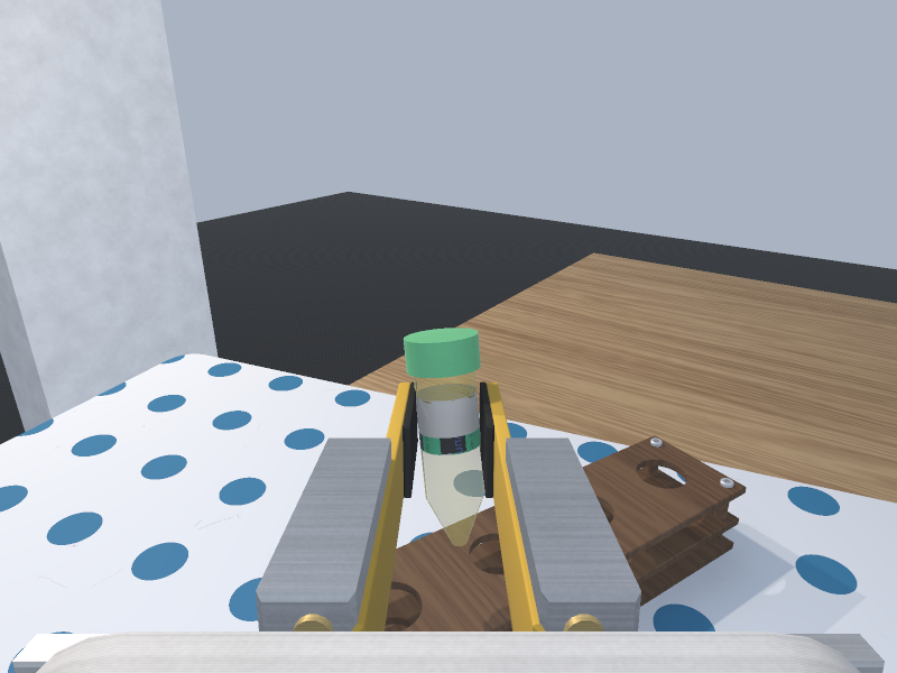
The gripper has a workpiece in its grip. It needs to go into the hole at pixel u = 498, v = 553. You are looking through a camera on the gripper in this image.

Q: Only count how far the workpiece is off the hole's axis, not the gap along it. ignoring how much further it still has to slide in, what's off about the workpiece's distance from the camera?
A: it's too close

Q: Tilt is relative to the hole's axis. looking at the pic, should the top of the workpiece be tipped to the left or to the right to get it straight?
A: right

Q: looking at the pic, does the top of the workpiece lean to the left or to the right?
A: left

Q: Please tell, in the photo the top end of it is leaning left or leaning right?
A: left

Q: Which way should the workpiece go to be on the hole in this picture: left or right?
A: right

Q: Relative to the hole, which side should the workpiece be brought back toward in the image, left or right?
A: Right

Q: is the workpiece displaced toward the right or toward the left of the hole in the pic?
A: toward the left

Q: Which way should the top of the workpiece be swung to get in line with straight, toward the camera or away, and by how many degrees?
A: Toward the camera, 12°

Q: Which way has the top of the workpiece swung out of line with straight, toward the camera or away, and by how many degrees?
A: Away from the camera, 12°
